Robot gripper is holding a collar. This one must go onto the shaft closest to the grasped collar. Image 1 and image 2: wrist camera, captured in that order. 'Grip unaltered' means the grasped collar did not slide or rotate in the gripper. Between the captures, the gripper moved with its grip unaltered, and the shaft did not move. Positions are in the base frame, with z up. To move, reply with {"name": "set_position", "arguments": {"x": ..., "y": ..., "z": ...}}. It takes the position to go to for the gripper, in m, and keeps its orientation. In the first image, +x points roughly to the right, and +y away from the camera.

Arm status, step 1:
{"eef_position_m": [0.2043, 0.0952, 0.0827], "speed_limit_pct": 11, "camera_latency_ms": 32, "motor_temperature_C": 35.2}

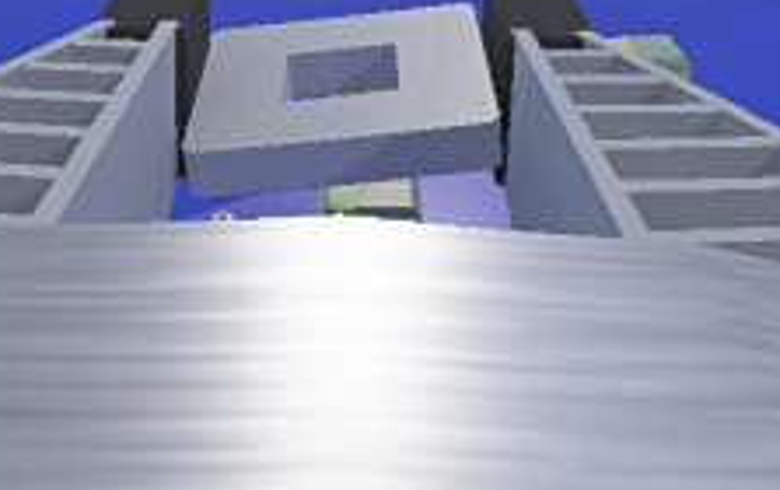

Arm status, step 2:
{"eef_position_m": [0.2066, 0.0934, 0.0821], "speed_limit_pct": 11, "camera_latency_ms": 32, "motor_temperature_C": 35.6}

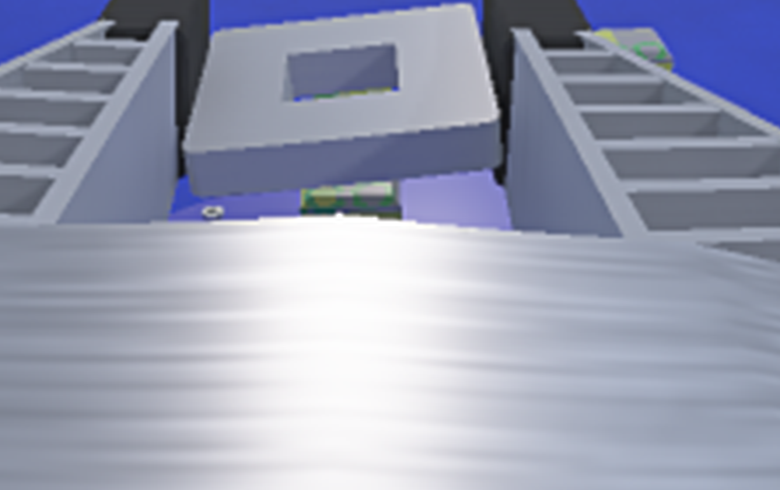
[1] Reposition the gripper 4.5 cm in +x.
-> {"name": "set_position", "arguments": {"x": 0.2516, "y": 0.0934, "z": 0.0821}}
